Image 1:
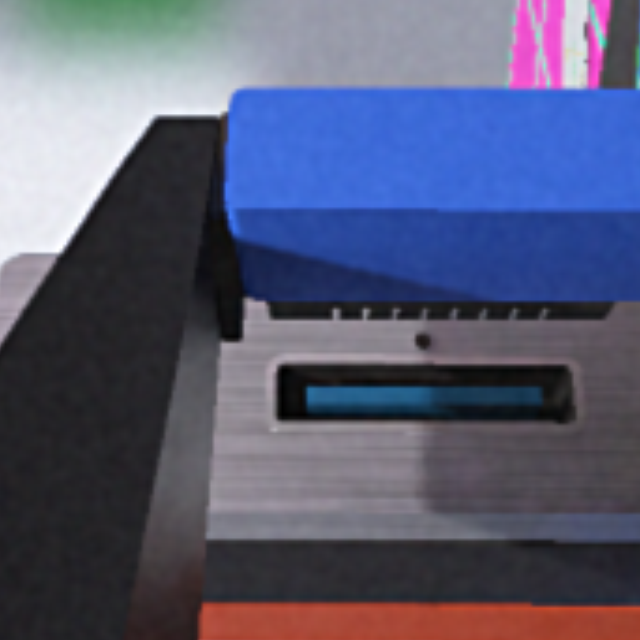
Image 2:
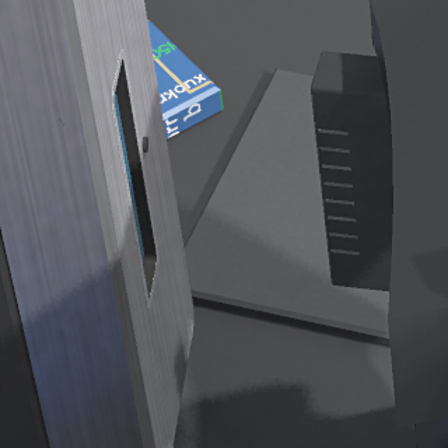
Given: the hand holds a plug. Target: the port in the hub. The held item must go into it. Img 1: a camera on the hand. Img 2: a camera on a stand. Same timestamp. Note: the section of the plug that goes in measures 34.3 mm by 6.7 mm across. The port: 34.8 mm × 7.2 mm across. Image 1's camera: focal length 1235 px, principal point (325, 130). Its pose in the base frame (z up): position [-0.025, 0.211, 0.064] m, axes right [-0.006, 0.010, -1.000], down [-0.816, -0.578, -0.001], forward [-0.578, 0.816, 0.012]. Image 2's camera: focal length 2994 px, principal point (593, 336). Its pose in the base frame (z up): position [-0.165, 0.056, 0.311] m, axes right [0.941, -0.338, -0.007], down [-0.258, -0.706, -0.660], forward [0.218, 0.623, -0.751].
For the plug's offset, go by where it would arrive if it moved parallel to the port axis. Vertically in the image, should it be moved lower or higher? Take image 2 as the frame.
Lower
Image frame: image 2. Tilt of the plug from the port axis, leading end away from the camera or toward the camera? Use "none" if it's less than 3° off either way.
Away
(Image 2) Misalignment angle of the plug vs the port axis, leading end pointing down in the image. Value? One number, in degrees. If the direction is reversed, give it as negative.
-4
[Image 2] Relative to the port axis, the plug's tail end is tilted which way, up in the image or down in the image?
Down
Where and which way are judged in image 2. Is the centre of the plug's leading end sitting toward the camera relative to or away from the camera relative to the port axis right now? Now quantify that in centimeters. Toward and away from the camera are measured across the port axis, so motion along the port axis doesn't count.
Away, 0.2 cm
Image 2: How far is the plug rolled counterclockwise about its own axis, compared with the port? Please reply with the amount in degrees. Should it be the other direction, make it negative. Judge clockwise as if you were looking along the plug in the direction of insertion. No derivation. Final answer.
0
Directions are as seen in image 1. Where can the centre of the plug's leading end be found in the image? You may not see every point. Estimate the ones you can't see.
(436, 289)
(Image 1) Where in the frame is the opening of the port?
(424, 392)
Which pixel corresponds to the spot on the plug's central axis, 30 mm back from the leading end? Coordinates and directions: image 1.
(462, 168)
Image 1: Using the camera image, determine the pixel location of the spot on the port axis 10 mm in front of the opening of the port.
(429, 360)
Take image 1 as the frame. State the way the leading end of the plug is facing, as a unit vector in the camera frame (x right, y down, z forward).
[0.01, 0.44, 0.90]
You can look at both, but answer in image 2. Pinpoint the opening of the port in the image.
(136, 182)
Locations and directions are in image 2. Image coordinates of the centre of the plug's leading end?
(326, 171)
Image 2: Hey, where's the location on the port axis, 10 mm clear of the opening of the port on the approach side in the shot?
(219, 184)
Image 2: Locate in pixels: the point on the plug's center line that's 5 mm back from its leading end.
(367, 175)
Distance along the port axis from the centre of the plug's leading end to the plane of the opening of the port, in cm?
2.3 cm
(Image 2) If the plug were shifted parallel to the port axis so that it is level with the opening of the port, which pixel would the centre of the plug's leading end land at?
(139, 166)
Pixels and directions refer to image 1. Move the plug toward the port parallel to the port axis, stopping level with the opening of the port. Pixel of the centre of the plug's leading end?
(423, 371)
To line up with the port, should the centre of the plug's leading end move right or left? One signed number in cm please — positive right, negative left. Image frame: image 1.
0.1
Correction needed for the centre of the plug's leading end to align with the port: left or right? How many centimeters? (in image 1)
Right, 0.1 cm
